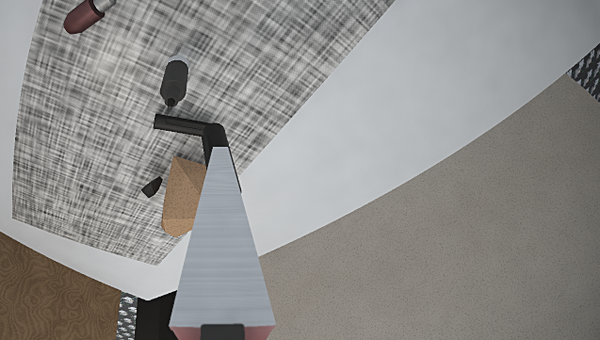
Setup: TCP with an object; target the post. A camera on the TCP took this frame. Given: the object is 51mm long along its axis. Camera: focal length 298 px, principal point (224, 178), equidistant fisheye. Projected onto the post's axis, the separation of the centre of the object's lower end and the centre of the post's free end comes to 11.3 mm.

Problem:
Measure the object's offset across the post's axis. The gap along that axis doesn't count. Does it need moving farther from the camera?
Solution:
No.

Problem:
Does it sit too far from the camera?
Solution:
Yes.

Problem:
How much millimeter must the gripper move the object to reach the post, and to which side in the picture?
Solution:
26.4 mm to the left

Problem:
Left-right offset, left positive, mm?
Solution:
-26.4 mm
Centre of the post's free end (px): (169, 108)
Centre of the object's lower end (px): (213, 131)
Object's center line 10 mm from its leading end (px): (215, 141)
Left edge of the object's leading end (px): (202, 131)
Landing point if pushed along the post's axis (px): (213, 121)
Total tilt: 6 degrees
